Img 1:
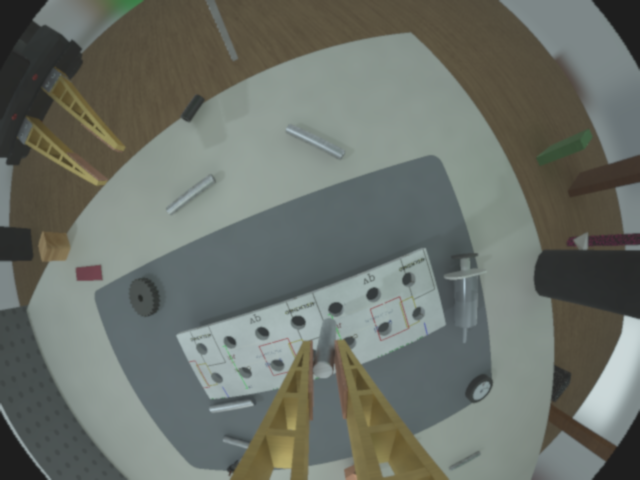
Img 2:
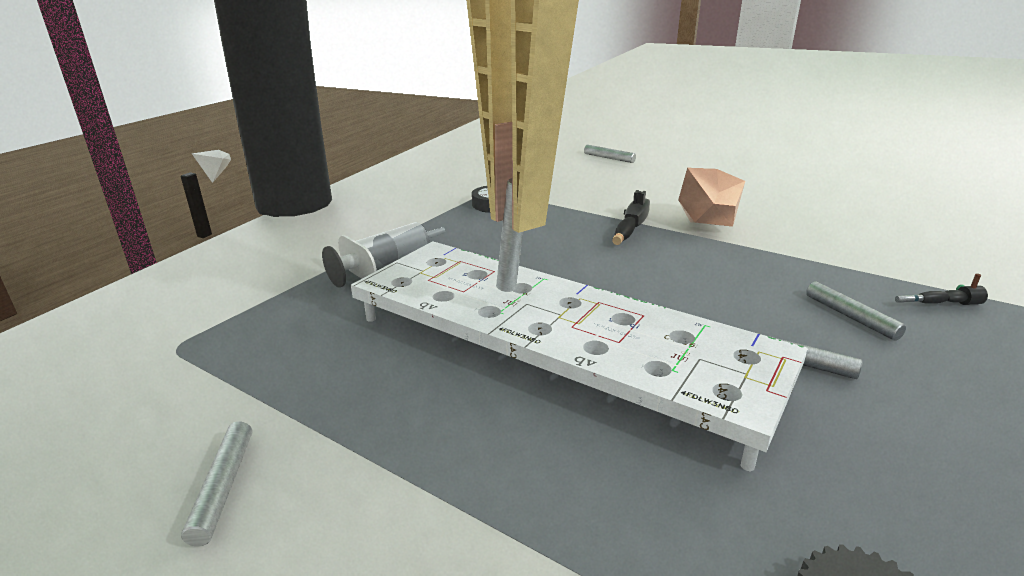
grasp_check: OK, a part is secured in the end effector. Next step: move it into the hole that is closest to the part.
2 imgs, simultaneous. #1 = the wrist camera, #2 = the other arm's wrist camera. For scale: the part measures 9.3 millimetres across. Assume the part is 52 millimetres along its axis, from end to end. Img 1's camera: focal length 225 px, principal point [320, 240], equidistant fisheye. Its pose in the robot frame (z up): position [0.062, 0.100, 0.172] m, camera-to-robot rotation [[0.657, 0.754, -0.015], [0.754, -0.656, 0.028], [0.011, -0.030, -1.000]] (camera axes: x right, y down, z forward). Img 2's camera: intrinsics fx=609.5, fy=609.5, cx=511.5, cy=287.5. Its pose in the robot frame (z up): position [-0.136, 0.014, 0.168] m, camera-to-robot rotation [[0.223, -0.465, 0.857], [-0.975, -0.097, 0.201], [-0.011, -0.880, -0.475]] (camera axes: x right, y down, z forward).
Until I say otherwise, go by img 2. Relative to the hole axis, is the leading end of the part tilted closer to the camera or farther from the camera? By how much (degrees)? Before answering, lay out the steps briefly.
Leading end at [506, 287]
20 mm back along its center line: [510, 248]
If it were straight, that would be at [505, 247]
The difference has a component of 0.9 px closer to the camera
At about 0.94 px/mm, that's 0.9 / 0.94 = 1.0 mm
Its back end leans asin(1.0 / 20) = 3° that way, so its leading end points farther from the camera
Answer: farther, 3 deg
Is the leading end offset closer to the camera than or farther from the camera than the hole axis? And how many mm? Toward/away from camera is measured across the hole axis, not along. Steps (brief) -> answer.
Img 2: leading end at [506, 287], hole at [489, 311]
Img 1: leading end at [329, 324], hole at [336, 309]
Let g be the gap along the axis, d the offset away from img 2's camera, and s the offset to the right in img 2
s ≈ 8.0 mm
In img 2 it looks 11.0 mm out along the axis: 0.86 g + 0.51 d - 0.01 s = 11.0
In img 1 it looks -6.8 mm across the axis (right is positive): 0.64 d - 0.77 s = -6.8
Solving: g = 13.5 mm, d = -1.0 mm
Answer: closer, 1.0 mm
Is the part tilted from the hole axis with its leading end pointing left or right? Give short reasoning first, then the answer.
Leading end at [506, 287]
20 mm back along its center line: [510, 248]
If it were straight, that would be at [505, 247]
The difference has a component of 5.0 px right
At about 2.25 px/mm, that's 5.0 / 2.25 = 2.2 mm
Its back end leans asin(2.2 / 20) = 6° that way, so its leading end points left
Answer: left
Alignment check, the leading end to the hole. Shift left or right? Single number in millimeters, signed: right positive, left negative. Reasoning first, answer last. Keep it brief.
Leading end at [506, 287], hole at [489, 311]
Gap along the axis ≈ 13.4 mm
Pushed straight in, it lands at [506, 312]
Its miss has a component of 16.9 px right
Scale that way ≈ 2.12 px/mm
Offset = 16.9 / 2.12 = 8.0 mm
Answer: -8.0
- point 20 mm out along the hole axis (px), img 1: [338, 318]
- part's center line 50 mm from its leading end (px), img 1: [323, 368]
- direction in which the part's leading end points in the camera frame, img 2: [-0.10, 0.85, 0.51]
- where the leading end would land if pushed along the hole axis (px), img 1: [328, 317]
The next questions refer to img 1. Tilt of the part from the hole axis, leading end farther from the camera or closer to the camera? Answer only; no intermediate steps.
closer
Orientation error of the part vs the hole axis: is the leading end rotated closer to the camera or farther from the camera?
closer
